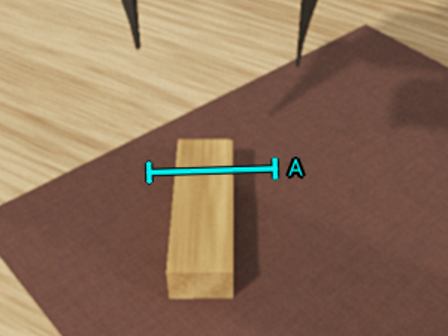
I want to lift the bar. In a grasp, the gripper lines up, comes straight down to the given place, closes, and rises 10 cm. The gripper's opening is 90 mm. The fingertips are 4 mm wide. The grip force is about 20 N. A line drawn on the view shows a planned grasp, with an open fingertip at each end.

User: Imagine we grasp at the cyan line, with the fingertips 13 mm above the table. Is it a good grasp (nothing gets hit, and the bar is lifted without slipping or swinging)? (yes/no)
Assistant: yes
